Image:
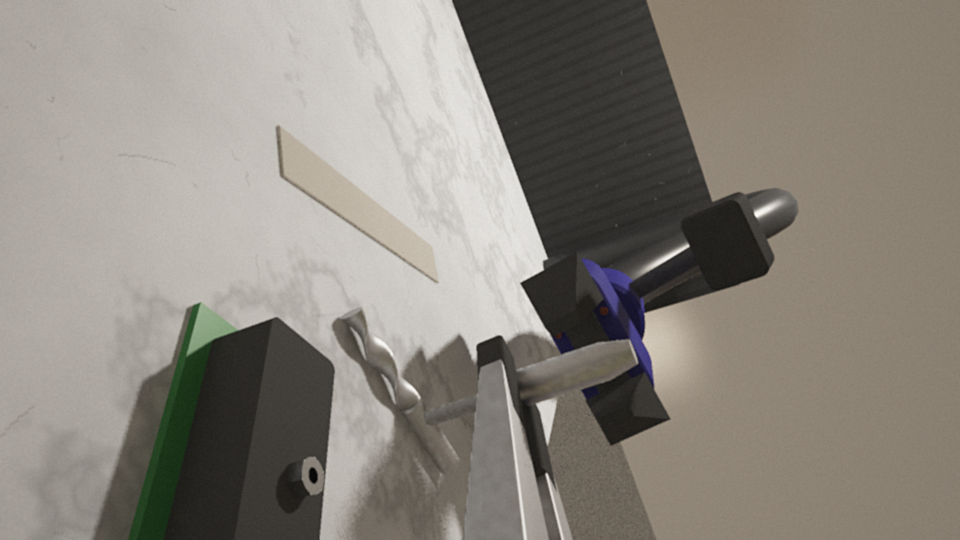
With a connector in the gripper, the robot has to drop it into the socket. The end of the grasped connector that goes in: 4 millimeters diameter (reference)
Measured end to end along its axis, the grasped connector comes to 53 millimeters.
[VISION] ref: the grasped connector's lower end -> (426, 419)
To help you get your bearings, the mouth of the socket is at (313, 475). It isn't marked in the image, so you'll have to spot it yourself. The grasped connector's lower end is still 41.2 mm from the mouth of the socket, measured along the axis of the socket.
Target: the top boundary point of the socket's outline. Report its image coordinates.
(311, 467)

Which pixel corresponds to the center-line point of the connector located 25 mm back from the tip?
(519, 388)

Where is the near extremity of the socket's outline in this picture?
(308, 477)

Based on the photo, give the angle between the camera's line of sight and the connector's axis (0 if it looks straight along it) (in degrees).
66.5

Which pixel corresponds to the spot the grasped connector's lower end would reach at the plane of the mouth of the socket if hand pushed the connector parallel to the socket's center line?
(288, 458)

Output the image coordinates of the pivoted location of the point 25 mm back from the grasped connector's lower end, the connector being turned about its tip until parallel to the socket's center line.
(520, 392)

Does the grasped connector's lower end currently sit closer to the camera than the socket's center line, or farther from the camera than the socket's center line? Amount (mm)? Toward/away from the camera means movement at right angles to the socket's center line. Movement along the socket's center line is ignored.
9.4 mm closer

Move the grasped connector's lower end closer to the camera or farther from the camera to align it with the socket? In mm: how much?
9.4 mm farther

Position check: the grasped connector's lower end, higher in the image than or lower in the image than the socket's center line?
higher

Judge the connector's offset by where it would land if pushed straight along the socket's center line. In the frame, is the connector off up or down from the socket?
up

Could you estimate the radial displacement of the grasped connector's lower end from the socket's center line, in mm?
11.2
